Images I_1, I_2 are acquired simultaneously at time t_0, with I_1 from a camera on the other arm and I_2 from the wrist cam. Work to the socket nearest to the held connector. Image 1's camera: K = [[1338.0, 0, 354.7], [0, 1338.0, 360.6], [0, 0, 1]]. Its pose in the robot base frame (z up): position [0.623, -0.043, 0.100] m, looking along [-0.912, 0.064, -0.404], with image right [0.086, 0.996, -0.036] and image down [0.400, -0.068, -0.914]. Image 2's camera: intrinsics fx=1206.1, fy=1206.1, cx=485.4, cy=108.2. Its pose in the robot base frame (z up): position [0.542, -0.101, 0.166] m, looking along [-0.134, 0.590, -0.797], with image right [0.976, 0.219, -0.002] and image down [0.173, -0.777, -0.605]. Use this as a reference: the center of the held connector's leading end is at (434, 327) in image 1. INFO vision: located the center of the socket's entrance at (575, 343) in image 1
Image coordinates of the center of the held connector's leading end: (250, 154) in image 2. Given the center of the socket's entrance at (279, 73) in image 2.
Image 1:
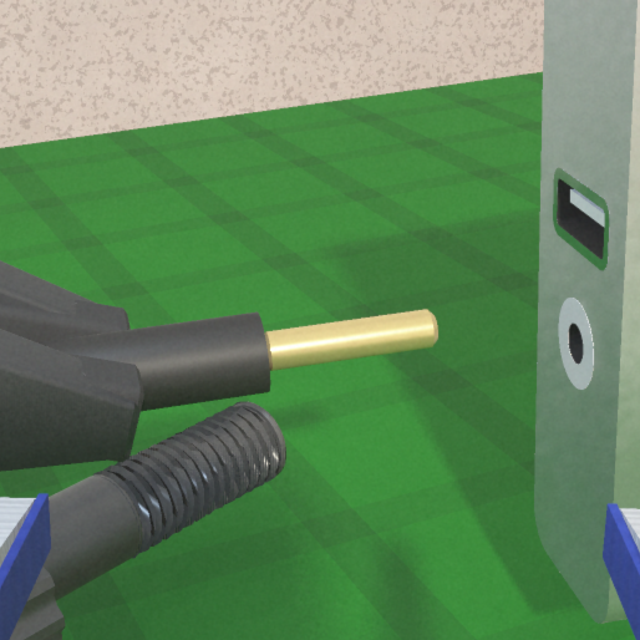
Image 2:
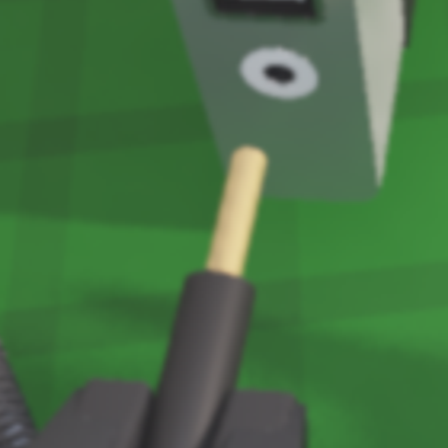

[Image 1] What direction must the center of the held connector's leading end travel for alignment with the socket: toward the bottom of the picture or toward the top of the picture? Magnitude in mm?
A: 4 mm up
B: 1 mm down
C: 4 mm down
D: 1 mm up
C
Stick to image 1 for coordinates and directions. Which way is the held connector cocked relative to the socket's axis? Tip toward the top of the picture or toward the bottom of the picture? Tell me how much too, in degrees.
1 deg up
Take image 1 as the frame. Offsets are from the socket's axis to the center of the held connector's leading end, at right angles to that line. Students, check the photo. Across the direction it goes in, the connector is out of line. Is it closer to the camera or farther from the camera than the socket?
Closer
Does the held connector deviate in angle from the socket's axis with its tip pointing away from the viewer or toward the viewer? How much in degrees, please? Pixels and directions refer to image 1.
0 deg
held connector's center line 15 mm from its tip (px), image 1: (292, 348)
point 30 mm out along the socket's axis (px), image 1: (300, 379)
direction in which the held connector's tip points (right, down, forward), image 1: [0.97, -0.14, 0.19]
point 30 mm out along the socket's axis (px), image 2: (233, 274)
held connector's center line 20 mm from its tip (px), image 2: (216, 303)
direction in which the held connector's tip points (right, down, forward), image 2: [0.08, -0.81, 0.59]
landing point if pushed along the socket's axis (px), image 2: (274, 55)
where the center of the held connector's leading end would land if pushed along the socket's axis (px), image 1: (576, 309)
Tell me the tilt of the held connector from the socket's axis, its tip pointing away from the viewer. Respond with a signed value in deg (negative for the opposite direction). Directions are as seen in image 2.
-1
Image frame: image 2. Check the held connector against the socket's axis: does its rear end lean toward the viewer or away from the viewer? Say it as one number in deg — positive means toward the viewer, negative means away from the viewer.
-1
